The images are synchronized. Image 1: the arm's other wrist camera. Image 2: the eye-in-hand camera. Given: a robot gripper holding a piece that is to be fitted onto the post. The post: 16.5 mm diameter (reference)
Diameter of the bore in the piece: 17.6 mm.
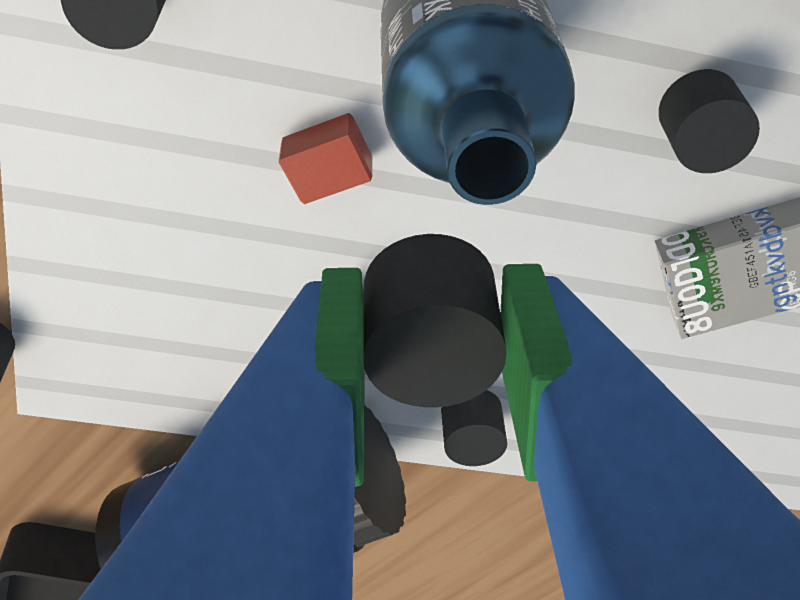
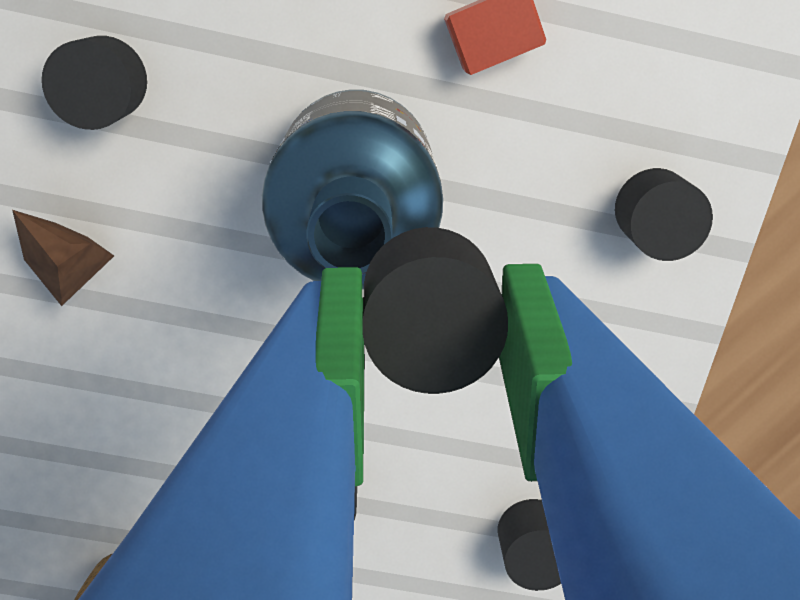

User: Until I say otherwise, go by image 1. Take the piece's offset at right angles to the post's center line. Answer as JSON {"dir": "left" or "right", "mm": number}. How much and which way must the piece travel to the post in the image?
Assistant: {"dir": "right", "mm": 13}
